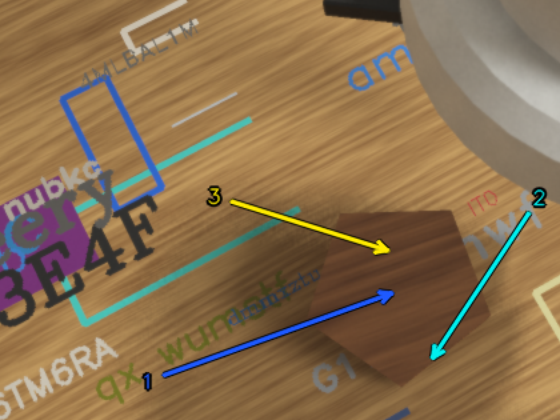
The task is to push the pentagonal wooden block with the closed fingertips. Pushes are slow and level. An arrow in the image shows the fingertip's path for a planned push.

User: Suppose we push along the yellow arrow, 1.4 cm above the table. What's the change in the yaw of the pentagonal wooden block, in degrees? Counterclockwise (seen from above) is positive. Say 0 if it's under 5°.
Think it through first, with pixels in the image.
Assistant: The push goes from (232, 201) to (387, 250).
In the image, it goes mostly right.
The center of mass is at (398, 293).
The push's line passes above the center of mass.
Pushing right, above the center of mass, turns it clockwise.
Answer: -24
